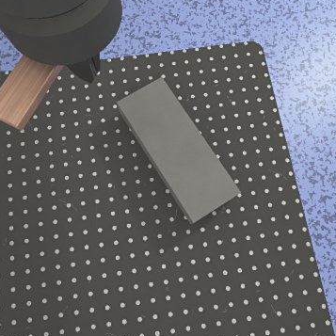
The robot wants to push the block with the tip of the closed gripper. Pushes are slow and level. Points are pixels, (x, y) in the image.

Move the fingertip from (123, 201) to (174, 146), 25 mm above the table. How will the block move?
It slides along with almost no turn.
